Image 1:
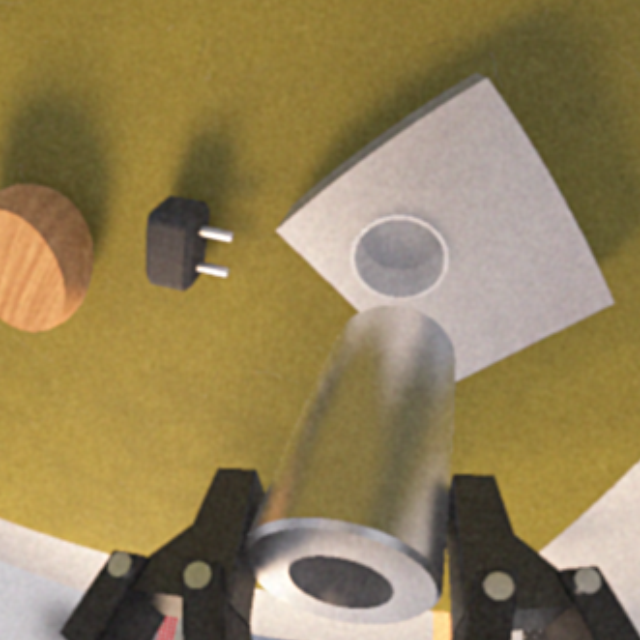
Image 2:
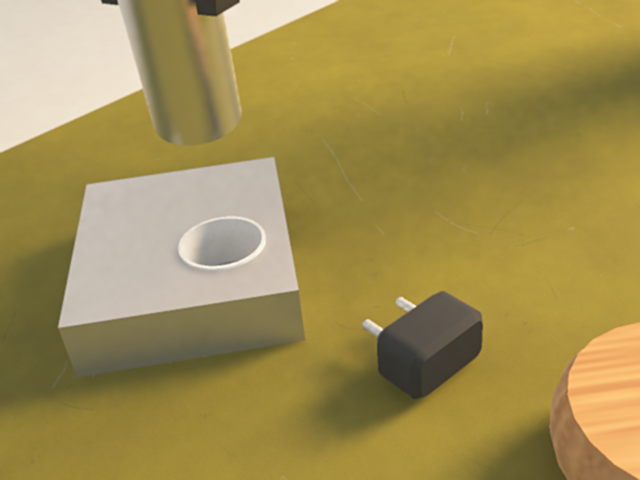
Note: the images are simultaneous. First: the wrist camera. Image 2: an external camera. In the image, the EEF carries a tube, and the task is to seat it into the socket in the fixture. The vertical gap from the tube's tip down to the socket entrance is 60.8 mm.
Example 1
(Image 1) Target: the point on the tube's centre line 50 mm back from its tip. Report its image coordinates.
(361, 495)

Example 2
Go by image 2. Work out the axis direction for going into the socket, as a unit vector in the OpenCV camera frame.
[0.09, 0.81, 0.58]

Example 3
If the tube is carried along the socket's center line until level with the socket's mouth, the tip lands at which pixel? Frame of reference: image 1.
(399, 260)

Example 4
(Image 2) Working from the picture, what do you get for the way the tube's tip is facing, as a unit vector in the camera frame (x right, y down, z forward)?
[0.07, 0.69, 0.72]

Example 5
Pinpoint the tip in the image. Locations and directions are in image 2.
(197, 117)

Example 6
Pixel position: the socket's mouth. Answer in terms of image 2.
(221, 241)

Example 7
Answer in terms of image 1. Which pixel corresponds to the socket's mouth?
(399, 260)

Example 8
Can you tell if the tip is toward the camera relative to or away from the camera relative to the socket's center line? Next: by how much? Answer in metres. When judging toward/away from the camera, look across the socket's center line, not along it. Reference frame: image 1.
away, 0.0001 m

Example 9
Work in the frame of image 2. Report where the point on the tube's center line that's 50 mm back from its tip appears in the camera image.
(171, 2)

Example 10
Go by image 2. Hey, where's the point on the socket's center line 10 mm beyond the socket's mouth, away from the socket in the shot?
(218, 222)

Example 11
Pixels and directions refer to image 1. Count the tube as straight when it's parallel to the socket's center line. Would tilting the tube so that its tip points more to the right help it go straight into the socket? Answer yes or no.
no

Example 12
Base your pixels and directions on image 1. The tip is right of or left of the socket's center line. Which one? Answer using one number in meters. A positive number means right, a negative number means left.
-0.0001

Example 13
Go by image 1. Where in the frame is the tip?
(394, 360)

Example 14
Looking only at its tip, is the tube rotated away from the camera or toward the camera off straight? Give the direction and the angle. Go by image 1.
Away from the camera, 8°

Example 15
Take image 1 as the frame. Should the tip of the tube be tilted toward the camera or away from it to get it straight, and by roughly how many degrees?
Toward the camera, 8°

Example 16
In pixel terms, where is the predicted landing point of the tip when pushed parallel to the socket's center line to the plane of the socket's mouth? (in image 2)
(222, 241)

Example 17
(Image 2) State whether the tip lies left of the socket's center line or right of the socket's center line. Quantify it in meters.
right, 0.0002 m
